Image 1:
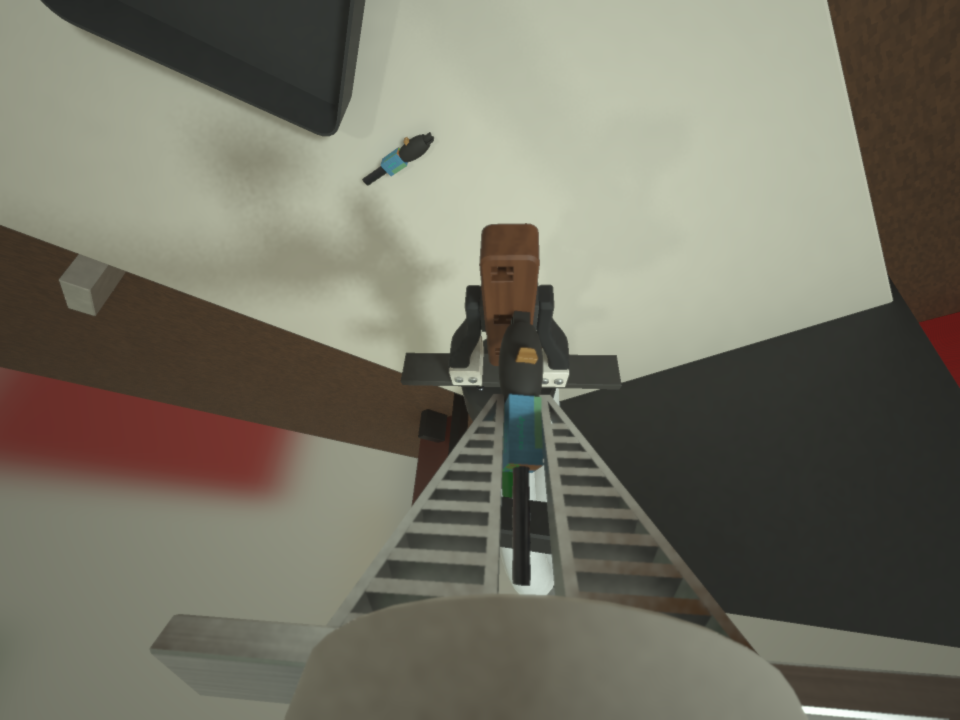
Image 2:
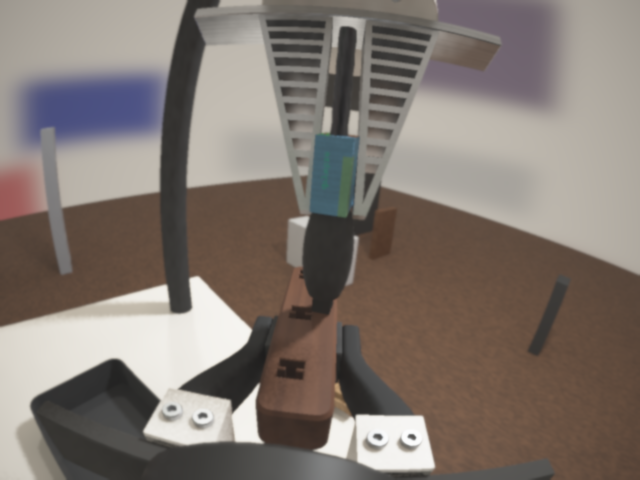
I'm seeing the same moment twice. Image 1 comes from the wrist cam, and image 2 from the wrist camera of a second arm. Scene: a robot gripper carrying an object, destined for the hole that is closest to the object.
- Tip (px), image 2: [322, 308]
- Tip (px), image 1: [520, 315]
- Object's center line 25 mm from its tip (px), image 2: [328, 247]
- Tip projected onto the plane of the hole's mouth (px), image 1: [520, 315]
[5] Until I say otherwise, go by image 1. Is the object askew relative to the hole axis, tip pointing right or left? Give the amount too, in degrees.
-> 0 degrees
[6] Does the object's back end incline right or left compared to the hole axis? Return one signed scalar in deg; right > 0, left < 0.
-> 0
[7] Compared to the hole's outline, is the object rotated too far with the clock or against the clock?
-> with
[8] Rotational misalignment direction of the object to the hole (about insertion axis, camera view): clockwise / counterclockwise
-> clockwise
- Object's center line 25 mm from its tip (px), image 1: [520, 369]
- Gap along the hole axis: 0.1 mm
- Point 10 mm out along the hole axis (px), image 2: [302, 289]
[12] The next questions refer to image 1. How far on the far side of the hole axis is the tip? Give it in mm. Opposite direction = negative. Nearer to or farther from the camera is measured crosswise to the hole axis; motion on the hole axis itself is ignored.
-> -3.6
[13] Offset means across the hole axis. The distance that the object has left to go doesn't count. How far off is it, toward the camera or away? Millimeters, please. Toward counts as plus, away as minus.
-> +3.6 mm
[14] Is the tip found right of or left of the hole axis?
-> Right
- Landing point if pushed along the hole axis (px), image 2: [322, 308]
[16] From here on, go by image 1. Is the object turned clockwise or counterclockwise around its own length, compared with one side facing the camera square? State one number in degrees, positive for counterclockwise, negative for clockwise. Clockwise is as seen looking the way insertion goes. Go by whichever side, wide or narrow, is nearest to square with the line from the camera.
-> -12
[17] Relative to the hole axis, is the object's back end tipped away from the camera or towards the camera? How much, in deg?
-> 0 degrees
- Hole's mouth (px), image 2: [301, 312]
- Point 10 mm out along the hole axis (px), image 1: [502, 340]
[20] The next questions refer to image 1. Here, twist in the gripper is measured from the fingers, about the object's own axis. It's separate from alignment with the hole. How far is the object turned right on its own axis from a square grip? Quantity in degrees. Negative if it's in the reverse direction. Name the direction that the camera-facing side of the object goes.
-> 10
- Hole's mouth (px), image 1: [502, 320]
